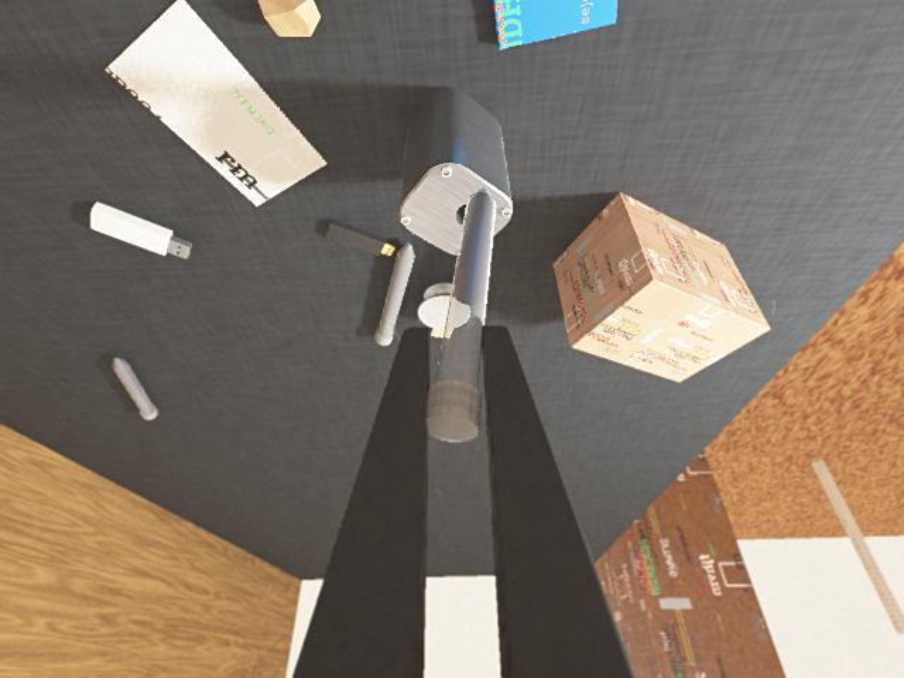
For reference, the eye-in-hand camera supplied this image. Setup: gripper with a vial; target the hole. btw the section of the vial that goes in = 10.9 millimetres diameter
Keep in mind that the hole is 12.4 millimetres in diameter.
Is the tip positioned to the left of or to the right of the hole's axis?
right

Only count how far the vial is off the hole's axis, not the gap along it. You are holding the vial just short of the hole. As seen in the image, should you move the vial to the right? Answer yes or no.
No

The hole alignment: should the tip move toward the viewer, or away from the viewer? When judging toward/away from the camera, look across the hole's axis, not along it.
away

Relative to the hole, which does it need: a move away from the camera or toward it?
away

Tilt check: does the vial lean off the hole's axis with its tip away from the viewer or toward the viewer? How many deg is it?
4° away

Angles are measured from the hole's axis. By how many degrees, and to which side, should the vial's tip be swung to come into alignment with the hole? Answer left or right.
7 degrees, left
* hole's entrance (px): [470, 215]
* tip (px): [483, 190]
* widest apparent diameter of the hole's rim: 29 px
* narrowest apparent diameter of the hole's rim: 23 px
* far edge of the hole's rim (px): [471, 227]
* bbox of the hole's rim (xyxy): [455, 203, 484, 227]
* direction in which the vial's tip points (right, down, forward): [0.12, -0.76, 0.63]
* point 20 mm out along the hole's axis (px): [471, 247]
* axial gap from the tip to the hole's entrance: 11.1 mm
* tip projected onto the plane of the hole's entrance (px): [481, 173]
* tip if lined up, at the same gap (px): [471, 232]
